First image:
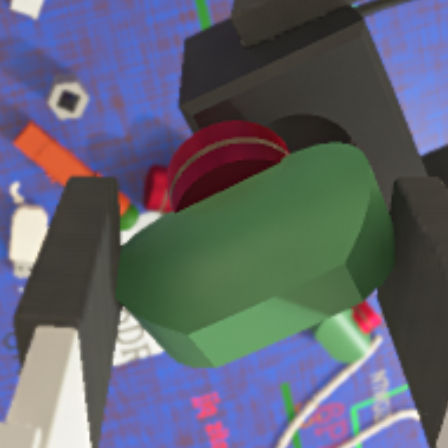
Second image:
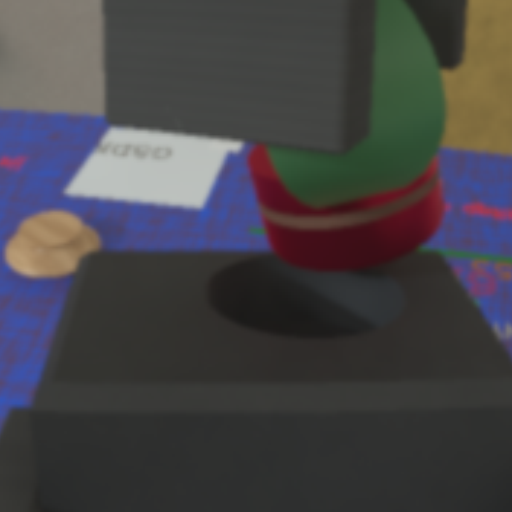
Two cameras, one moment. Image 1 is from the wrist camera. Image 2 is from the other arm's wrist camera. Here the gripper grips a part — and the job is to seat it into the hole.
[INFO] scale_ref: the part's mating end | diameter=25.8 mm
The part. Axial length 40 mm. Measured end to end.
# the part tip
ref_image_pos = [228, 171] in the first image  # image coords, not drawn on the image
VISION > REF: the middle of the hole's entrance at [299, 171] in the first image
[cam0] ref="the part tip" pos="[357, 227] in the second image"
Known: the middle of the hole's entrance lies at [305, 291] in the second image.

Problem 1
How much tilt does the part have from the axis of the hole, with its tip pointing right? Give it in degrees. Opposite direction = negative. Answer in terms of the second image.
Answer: 14
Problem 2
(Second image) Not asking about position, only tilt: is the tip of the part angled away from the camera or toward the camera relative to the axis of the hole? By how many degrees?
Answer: 6° away
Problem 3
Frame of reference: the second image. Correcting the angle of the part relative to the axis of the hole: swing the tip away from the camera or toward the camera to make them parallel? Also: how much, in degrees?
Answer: 6° toward
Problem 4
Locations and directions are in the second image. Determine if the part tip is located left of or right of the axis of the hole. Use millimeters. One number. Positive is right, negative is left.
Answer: 6.5
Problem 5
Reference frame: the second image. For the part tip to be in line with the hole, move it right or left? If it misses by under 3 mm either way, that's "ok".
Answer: Left
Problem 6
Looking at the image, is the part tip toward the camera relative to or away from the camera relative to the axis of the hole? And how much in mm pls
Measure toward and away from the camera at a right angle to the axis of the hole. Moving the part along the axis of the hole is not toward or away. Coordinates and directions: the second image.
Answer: 14.1 mm away
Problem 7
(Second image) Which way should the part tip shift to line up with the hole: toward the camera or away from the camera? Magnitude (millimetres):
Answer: 14.1 mm toward
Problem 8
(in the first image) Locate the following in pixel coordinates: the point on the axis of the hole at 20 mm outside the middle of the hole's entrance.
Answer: [313, 218]
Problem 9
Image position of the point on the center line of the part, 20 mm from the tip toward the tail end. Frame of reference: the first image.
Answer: [250, 237]
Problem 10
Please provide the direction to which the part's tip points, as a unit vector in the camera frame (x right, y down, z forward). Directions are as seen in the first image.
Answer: [-0.16, -0.48, 0.86]
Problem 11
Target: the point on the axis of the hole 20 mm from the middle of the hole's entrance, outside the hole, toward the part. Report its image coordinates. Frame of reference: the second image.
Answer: [312, 141]
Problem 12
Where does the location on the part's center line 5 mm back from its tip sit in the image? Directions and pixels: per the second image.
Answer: [350, 196]
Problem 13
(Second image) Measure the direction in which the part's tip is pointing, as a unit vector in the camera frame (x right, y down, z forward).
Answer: [0.26, 0.87, 0.43]
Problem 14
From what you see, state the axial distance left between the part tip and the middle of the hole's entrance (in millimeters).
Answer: 4.1
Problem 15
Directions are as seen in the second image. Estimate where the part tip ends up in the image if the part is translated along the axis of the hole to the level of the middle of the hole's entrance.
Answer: [355, 254]
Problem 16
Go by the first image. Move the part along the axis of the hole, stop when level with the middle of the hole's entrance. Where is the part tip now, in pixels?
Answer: [227, 162]
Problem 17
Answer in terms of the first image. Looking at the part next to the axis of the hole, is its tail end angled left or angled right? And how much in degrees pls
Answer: 7° right
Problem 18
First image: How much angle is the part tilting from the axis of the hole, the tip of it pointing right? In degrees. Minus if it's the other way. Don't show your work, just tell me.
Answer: -7
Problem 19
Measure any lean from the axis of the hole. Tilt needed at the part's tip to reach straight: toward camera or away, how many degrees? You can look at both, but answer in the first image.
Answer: Away, 14°
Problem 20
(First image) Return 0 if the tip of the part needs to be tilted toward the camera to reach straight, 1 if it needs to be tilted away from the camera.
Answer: 1
